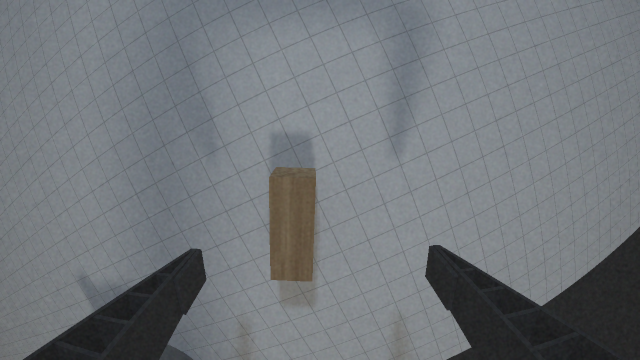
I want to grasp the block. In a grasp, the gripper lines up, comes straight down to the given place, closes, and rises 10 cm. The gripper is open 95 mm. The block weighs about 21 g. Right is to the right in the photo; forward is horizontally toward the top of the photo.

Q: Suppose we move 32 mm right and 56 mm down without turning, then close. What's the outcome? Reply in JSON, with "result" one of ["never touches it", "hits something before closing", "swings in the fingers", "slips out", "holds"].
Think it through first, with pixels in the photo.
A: Open fingertips: (287, 221) and (444, 216)
Their height above the table: 4 mm
Way in: a finger hits the block at (281, 249).
Answer: {"result": "hits something before closing"}

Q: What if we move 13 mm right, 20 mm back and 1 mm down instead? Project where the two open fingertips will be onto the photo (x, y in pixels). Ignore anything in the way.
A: (238, 303) and (446, 295)

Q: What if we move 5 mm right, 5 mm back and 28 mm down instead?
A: (232, 248) and (417, 244)

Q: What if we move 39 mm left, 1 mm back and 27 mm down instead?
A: (154, 238) and (332, 241)

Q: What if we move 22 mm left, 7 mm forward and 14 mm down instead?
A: (169, 234) and (371, 234)
